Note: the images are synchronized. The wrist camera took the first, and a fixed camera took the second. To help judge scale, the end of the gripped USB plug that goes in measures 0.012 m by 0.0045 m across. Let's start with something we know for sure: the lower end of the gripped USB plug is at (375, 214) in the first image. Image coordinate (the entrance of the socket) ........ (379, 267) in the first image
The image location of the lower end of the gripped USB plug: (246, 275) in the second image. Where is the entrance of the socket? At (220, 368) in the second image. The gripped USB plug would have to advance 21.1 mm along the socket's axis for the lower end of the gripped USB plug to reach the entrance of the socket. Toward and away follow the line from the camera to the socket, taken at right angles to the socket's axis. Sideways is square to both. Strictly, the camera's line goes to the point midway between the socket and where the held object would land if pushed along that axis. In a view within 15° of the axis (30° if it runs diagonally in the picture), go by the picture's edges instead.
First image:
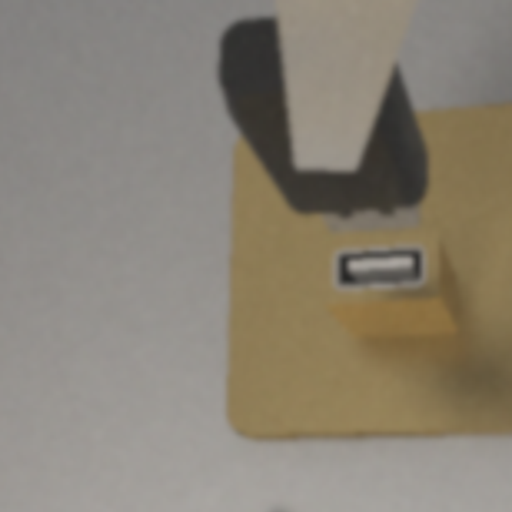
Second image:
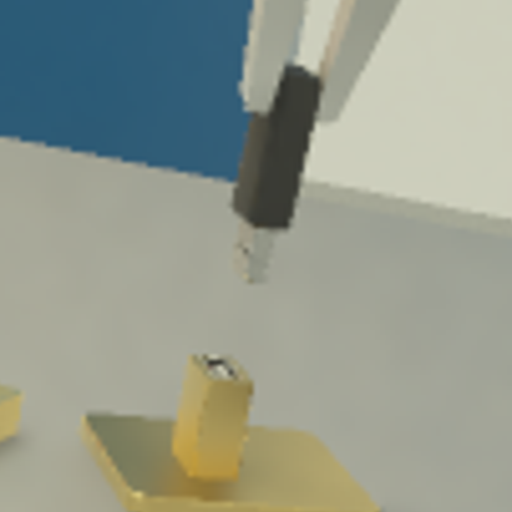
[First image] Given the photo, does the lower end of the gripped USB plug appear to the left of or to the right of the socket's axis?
right

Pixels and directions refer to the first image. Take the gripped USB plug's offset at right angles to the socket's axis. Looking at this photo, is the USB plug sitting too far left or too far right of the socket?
It's sitting too far right.

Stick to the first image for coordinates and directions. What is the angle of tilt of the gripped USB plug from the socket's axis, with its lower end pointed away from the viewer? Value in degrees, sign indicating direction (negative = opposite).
-3

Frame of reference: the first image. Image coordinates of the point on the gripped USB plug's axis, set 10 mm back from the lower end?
(360, 184)

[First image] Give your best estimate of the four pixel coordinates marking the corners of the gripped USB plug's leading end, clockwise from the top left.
(331, 201), (420, 195), (420, 228), (330, 233)

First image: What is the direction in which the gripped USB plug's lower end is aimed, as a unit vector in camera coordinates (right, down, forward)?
[0.26, 0.26, 0.93]

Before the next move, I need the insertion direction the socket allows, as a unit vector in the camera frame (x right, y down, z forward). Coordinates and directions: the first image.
[0.26, 0.21, 0.94]

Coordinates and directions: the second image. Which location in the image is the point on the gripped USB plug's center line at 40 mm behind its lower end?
(290, 85)

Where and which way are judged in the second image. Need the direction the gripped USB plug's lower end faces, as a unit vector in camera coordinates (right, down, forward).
[-0.21, 0.93, 0.32]

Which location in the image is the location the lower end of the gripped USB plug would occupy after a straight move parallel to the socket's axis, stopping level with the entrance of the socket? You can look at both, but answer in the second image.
(228, 373)

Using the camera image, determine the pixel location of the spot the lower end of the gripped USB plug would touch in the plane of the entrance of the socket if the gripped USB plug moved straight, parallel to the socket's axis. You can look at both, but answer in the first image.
(401, 261)
